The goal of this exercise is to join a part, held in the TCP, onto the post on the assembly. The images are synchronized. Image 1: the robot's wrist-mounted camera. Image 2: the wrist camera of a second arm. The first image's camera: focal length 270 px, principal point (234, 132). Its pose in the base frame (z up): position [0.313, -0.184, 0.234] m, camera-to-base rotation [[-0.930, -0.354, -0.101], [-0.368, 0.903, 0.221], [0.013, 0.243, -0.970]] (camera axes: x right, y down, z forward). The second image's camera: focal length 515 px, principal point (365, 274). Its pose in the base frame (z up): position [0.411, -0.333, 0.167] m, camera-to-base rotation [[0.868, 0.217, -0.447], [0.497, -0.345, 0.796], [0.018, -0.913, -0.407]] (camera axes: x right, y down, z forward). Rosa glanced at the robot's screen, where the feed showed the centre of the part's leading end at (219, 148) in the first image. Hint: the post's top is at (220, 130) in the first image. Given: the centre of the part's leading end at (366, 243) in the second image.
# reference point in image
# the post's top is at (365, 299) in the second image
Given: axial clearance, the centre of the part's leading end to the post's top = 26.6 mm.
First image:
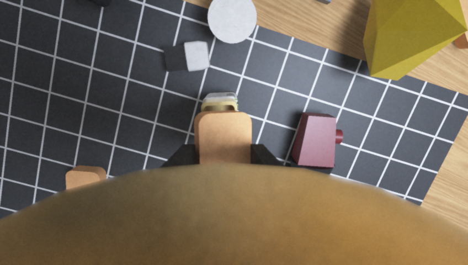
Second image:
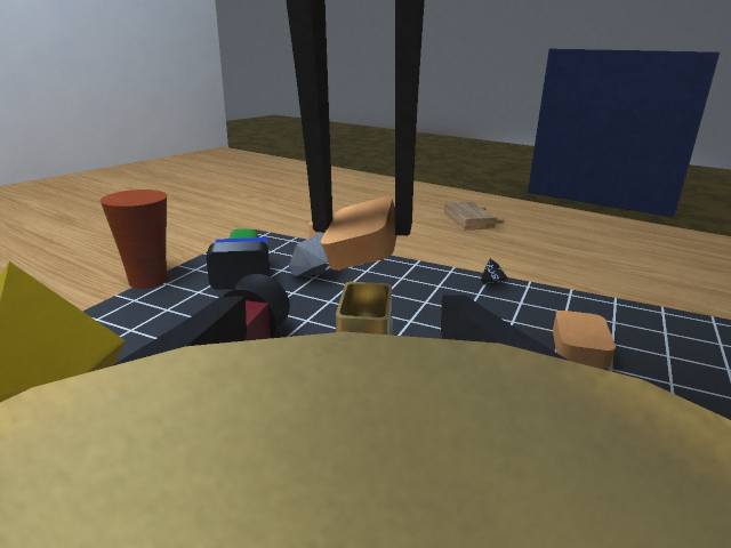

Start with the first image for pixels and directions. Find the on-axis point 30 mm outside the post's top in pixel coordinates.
(218, 142)
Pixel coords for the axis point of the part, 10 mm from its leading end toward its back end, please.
(224, 152)
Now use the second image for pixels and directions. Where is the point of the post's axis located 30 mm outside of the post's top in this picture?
(366, 240)
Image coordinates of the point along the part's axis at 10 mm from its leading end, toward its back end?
(360, 224)
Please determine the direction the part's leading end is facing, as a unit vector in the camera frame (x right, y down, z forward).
[0.31, 0.86, 0.41]
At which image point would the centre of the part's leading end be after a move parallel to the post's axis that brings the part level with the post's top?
(365, 295)
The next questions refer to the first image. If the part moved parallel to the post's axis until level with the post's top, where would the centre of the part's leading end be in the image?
(221, 136)
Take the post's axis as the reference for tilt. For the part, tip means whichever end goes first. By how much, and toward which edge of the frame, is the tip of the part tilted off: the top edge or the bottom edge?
4° toward the bottom edge
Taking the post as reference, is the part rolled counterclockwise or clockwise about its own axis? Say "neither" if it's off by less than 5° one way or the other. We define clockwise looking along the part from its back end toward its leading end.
neither
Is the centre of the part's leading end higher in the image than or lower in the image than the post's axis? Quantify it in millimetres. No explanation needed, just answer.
Lower, 5 mm
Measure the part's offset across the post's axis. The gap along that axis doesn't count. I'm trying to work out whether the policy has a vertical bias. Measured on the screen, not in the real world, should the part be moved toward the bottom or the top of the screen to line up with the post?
Top
